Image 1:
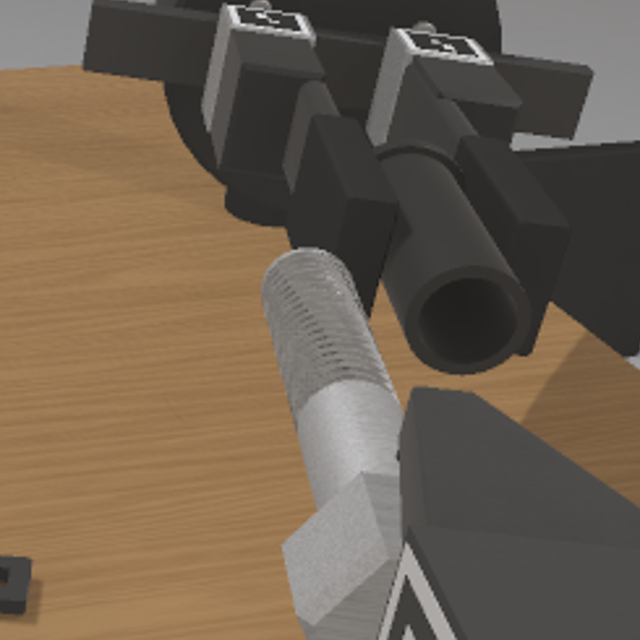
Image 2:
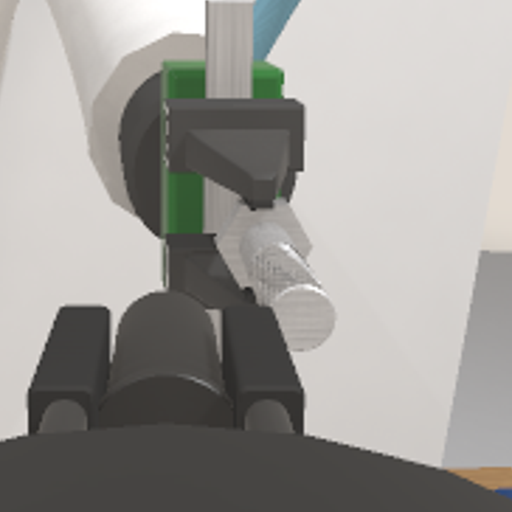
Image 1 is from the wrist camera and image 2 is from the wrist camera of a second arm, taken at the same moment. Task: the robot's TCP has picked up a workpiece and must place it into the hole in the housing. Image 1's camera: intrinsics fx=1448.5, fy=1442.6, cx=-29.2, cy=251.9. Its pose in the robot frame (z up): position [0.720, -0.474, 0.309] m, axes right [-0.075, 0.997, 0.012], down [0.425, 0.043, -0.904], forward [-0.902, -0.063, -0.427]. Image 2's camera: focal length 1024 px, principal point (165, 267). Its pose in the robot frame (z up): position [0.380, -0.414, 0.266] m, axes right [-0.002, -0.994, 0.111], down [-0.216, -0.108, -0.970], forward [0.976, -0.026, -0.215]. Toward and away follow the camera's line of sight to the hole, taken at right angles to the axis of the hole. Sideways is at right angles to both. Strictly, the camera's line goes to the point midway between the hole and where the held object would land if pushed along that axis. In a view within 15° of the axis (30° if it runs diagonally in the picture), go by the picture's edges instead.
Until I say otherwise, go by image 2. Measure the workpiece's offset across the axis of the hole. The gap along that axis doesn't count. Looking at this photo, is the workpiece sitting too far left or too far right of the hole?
It's sitting too far right.
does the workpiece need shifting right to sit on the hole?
no
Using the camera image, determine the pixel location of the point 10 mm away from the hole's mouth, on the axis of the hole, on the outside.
(165, 321)
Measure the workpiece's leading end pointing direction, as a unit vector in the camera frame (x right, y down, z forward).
[0.01, 0.22, -0.97]
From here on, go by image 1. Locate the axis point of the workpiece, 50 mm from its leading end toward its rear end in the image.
(375, 504)
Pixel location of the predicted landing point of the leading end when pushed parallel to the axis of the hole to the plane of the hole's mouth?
(302, 278)
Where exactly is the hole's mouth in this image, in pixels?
(467, 321)
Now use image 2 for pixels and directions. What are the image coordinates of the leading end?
(301, 318)
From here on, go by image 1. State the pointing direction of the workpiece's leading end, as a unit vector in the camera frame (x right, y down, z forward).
[0.07, -0.42, 0.90]
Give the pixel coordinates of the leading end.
(305, 286)
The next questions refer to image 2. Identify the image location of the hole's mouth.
(165, 338)
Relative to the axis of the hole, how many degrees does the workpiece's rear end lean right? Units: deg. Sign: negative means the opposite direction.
-0.7
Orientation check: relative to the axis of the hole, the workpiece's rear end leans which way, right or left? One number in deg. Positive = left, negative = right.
0.7
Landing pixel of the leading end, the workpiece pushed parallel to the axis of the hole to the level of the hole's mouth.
(303, 322)
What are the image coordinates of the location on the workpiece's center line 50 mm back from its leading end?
(269, 255)
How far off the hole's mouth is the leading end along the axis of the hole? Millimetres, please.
2.3 mm
